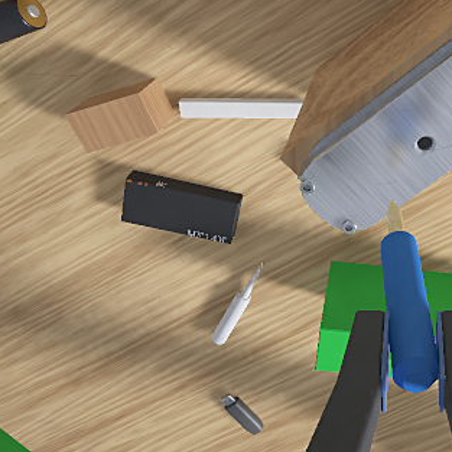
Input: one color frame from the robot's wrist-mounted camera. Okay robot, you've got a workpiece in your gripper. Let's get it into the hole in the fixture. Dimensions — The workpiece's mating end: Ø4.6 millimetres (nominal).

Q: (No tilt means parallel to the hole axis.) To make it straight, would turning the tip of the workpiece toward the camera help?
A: No

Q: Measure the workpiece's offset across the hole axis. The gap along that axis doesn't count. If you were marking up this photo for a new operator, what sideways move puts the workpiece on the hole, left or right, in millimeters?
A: Right, 12 mm

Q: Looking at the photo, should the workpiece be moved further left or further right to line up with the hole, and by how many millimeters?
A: Further right, 12 mm

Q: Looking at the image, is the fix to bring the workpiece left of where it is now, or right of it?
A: The fix is to bring it right.

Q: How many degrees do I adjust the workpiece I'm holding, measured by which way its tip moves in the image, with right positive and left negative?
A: 5°

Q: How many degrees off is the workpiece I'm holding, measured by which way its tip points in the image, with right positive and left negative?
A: -5°

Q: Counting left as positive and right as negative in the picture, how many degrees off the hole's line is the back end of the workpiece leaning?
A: -5°

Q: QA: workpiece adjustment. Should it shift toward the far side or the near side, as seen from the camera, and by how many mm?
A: Near side, 14 mm
